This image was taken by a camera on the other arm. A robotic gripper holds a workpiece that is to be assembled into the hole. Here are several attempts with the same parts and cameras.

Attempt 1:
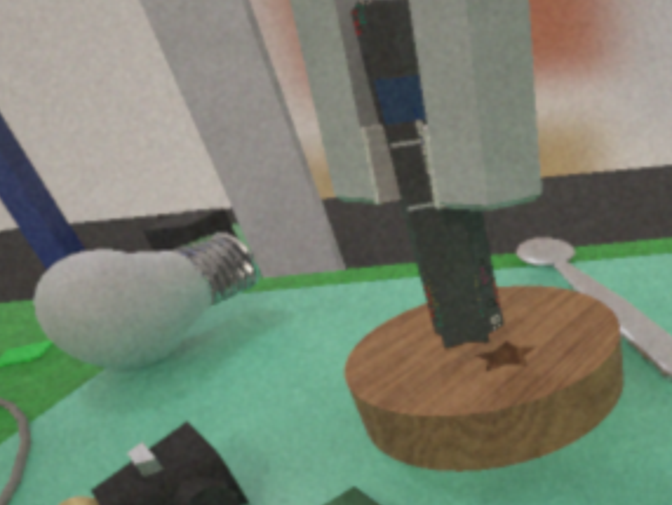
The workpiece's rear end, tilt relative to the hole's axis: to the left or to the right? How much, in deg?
0 degrees

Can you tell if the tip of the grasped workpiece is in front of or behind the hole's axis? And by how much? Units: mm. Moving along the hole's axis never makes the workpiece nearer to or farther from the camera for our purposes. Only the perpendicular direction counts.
6.2 mm in front

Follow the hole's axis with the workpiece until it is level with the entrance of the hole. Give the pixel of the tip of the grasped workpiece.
[478, 371]

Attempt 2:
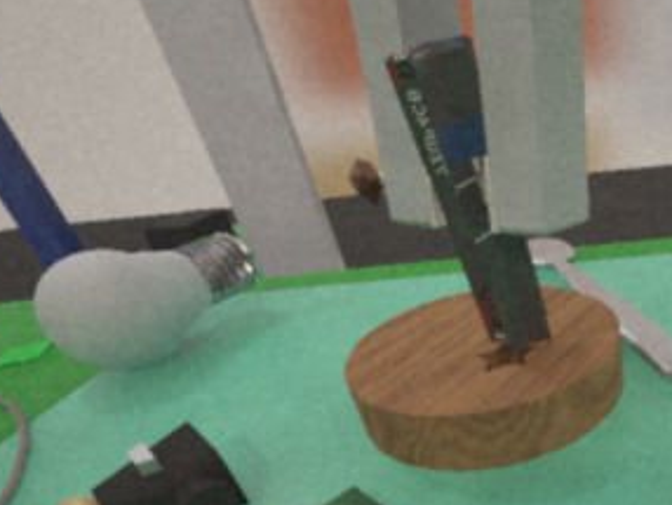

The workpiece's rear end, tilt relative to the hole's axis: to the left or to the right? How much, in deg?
7 degrees left

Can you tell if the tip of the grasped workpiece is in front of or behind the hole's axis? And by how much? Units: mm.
1.9 mm behind

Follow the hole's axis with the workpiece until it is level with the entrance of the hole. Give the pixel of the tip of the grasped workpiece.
[526, 349]

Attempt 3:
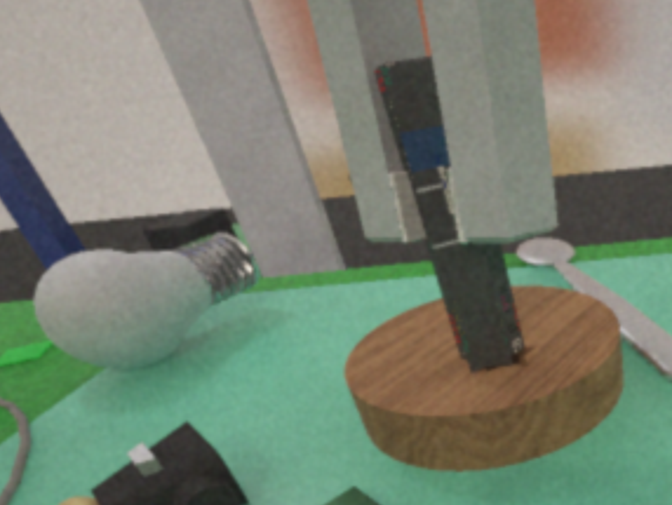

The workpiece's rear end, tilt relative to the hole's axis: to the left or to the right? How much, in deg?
2 degrees left

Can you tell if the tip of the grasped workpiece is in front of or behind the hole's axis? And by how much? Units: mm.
2.7 mm in front

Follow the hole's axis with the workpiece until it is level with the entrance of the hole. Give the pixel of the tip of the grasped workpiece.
[493, 362]

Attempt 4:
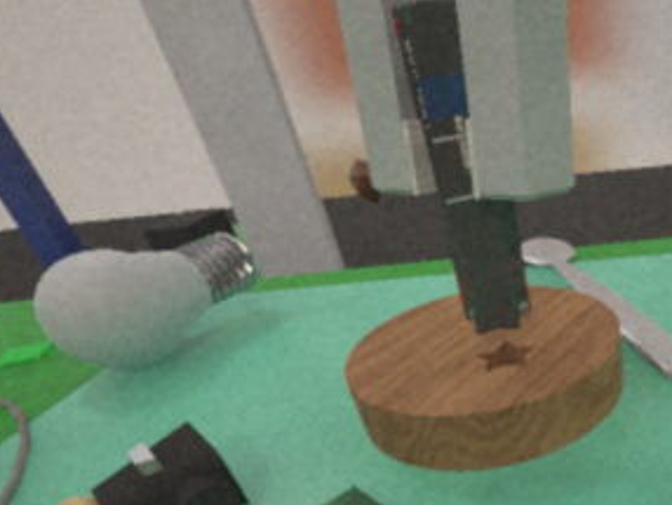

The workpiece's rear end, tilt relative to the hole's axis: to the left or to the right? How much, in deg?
0 degrees

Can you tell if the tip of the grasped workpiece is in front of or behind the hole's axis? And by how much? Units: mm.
0.0 mm

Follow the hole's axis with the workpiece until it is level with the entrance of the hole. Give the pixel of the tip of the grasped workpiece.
[506, 355]

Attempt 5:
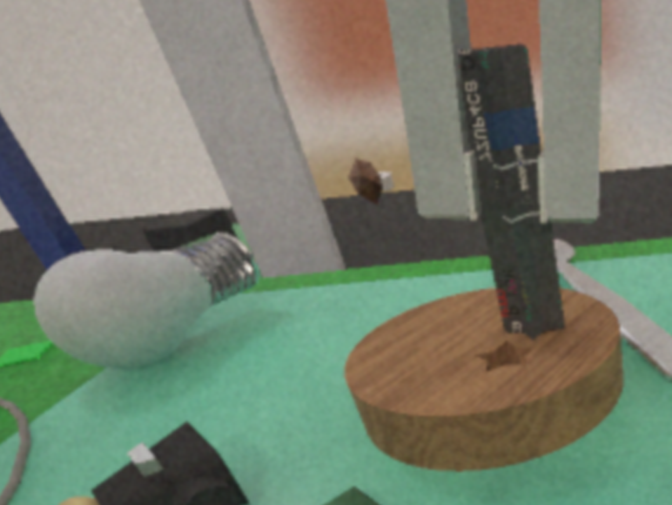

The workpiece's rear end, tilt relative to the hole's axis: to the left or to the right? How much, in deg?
0 degrees

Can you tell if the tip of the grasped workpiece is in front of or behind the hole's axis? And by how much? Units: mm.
11.4 mm behind

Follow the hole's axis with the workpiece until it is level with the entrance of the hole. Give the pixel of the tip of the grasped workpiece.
[537, 333]

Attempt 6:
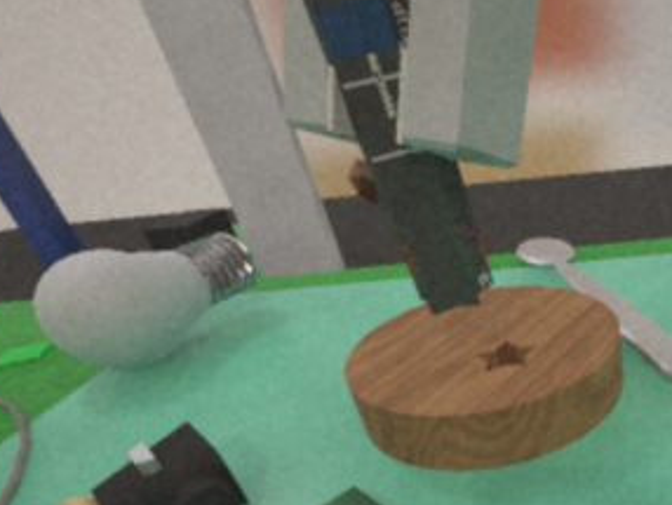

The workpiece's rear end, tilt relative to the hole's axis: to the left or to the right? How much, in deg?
5 degrees left

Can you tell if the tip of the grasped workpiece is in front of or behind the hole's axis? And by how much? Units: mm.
11.6 mm in front

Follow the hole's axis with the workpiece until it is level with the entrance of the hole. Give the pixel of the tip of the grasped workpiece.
[478, 381]

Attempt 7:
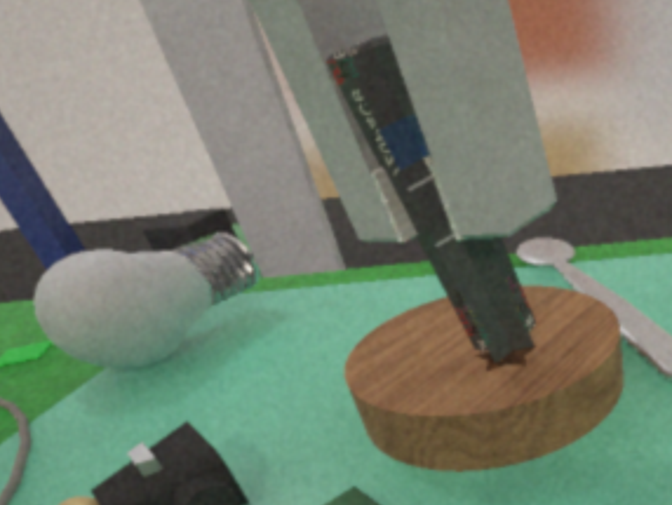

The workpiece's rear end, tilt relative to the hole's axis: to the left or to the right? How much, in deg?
12 degrees left

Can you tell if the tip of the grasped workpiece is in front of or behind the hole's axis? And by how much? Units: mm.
5.8 mm in front

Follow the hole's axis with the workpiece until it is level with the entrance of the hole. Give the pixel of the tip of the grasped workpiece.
[513, 364]

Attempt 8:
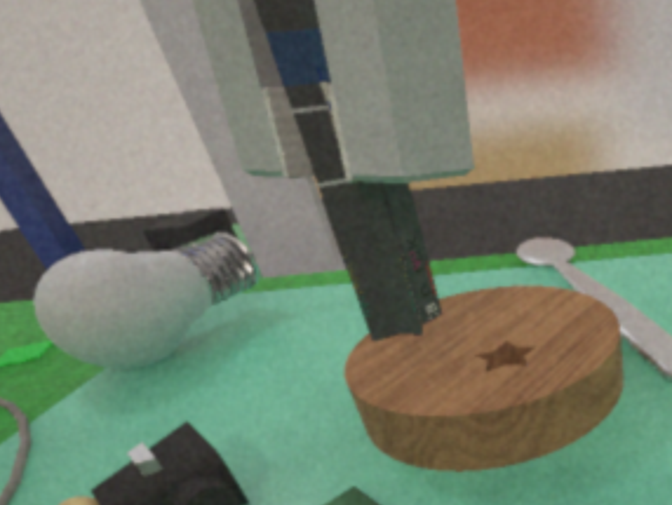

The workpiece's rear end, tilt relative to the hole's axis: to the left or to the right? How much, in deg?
0 degrees

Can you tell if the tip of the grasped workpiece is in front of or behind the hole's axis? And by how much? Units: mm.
11.9 mm in front

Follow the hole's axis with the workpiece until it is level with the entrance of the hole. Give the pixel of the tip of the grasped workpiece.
[425, 395]
